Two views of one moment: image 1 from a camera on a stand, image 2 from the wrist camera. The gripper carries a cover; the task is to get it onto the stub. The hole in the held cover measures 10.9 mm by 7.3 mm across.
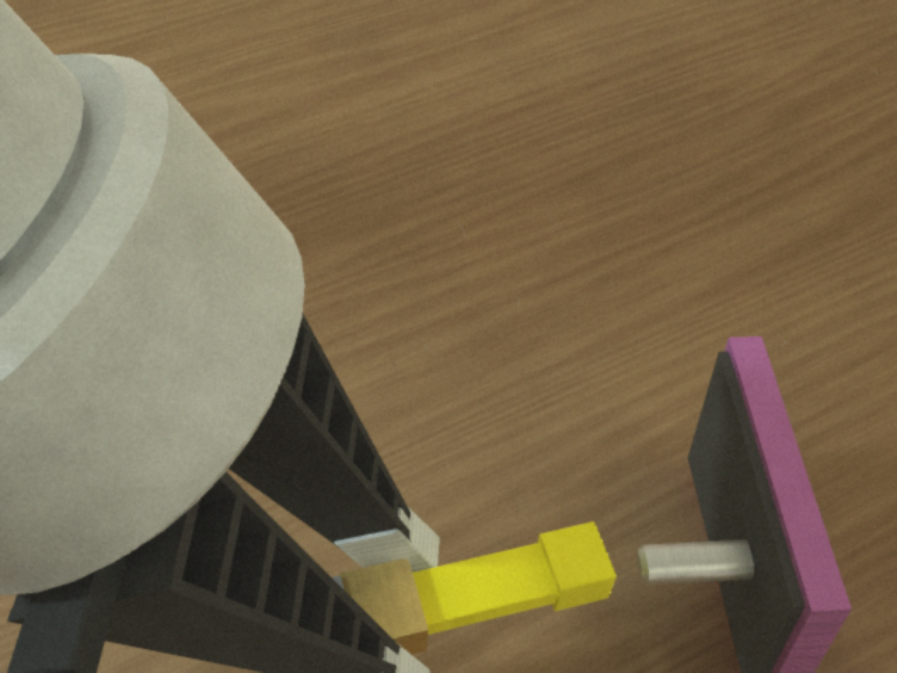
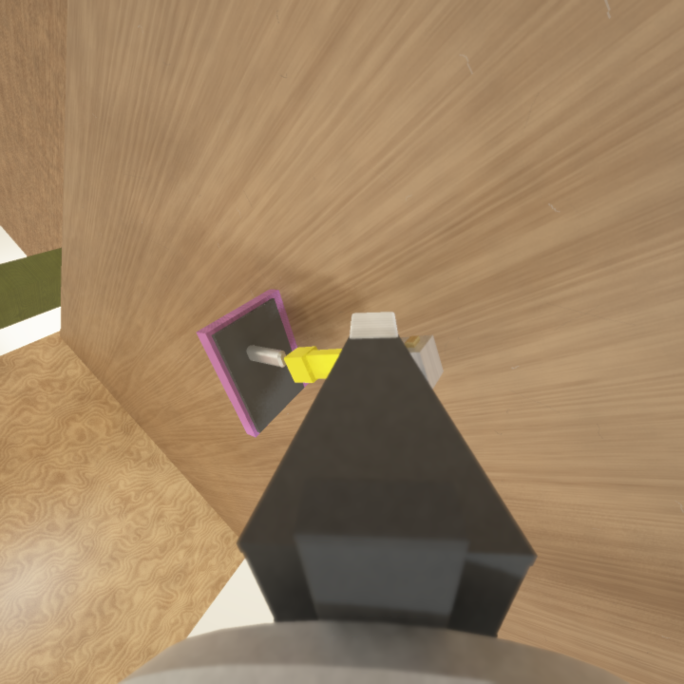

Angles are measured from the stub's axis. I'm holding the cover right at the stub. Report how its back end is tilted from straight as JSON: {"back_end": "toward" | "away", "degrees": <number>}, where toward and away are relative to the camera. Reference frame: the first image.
{"back_end": "toward", "degrees": 7}

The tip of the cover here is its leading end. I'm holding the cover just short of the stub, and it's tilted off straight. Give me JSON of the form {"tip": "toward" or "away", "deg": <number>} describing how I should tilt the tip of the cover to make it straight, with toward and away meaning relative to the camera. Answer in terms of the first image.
{"tip": "toward", "deg": 7}

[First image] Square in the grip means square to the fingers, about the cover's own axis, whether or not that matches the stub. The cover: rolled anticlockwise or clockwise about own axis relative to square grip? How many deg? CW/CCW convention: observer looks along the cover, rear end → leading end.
Anticlockwise, 1°

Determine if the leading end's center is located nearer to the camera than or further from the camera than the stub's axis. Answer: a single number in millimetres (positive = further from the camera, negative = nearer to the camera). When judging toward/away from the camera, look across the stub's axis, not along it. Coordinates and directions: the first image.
0.5

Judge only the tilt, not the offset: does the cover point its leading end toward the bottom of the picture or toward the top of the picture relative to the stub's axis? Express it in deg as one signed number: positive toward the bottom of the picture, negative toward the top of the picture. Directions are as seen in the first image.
-10

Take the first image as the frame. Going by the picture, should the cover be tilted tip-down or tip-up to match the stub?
tip-down
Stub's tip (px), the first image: (639, 564)
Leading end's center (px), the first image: (601, 559)
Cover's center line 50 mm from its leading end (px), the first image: (413, 604)
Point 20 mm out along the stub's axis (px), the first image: (562, 568)
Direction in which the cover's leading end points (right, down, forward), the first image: [0.96, -0.18, 0.20]
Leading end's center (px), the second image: (296, 364)
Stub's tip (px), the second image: (284, 359)
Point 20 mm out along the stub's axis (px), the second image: (310, 364)
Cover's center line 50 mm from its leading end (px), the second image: (366, 363)
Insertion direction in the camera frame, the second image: [-0.83, -0.11, 0.55]
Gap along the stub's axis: 9.6 mm
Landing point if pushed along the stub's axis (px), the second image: (284, 362)
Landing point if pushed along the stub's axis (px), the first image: (638, 557)

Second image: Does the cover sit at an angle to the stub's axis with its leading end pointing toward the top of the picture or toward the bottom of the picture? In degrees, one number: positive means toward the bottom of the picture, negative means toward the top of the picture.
8

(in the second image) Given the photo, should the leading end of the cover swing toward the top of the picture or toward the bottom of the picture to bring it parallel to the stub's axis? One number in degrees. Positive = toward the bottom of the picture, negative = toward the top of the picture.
-8
